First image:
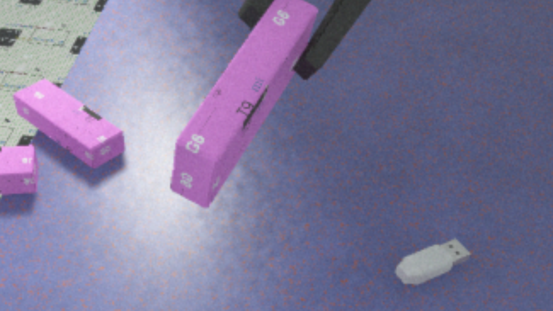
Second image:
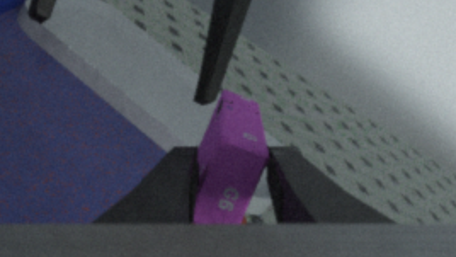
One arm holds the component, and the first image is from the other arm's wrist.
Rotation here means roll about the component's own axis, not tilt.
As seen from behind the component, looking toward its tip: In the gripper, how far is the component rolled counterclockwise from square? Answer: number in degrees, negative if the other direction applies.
-22
